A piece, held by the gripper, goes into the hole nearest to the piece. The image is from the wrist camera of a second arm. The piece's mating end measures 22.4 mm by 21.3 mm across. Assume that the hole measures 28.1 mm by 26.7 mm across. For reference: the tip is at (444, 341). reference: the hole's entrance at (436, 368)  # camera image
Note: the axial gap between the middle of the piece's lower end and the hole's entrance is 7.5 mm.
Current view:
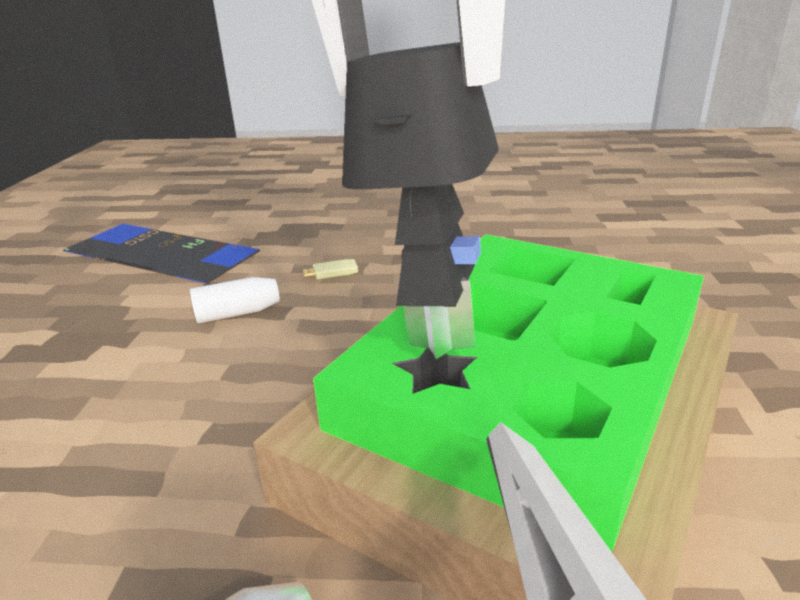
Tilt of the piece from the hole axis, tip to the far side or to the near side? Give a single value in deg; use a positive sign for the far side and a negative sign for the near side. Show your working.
If it were straight, the piece would be seen about 57° from end-on
It's seen about 61° from end-on
Its rear end leans 61 - 57 = 4° to the far side, so its tip points to the near side
Answer: -4

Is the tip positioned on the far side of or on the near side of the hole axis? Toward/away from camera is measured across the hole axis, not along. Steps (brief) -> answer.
Tip at (444, 341), hole at (436, 368)
Gap along the axis ≈ 7.5 mm
Pushed straight in, it lands at (444, 360)
Its miss has a component of 8.1 px to the far side
Scale that way ≈ 1.74 px/mm
Offset = 8.1 / 1.74 = 4.7 mm
Answer: far side

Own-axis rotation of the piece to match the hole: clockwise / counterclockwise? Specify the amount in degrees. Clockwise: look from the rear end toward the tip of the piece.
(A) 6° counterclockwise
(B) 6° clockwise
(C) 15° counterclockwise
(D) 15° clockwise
D

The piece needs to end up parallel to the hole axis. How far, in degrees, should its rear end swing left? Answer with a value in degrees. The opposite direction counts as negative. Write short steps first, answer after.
Tip at (444, 341)
50 mm back along its center line: (427, 194)
If it were straight, that would be at (444, 197)
The difference has a component of 17.0 px left
At about 3.41 px/mm, that's 17.0 / 3.41 = 5.0 mm
Its rear end leans asin(5.0 / 50) = 6° that way, so its tip points right
Answer: -6

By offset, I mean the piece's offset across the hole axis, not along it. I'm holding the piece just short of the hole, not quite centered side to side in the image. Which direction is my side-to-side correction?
Leftward.
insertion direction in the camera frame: [0.04, 0.87, 0.49]
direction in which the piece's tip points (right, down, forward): [0.13, 0.90, 0.42]
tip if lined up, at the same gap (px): (436, 349)
